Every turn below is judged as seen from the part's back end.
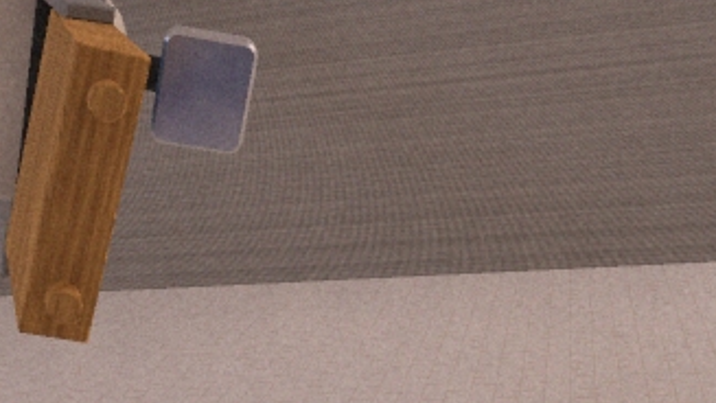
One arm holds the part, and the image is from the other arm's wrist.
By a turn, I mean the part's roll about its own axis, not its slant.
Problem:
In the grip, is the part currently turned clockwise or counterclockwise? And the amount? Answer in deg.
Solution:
Counterclockwise, 5°
